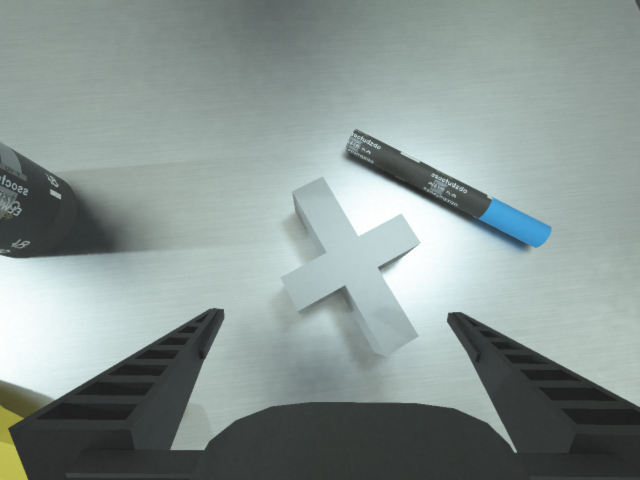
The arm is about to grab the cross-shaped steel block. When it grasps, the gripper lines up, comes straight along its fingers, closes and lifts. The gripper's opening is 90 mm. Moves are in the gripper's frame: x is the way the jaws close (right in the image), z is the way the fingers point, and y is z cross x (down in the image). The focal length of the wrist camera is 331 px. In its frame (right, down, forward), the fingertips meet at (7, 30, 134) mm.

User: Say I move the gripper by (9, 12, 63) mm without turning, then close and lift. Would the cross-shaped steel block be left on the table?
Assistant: No

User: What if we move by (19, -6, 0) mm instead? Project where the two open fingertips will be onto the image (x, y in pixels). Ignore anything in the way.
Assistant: (271, 300) and (495, 304)

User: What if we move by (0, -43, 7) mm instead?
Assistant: (221, 204) and (457, 208)

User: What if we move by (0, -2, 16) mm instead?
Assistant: (233, 290) and (434, 293)

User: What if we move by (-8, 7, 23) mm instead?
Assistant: (222, 299) and (410, 302)

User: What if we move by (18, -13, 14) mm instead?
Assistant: (273, 268) and (480, 271)

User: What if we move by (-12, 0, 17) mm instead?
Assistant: (206, 292) and (406, 295)

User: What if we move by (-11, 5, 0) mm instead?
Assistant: (197, 323) and (417, 326)

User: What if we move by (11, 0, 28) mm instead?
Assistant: (262, 282) and (448, 285)
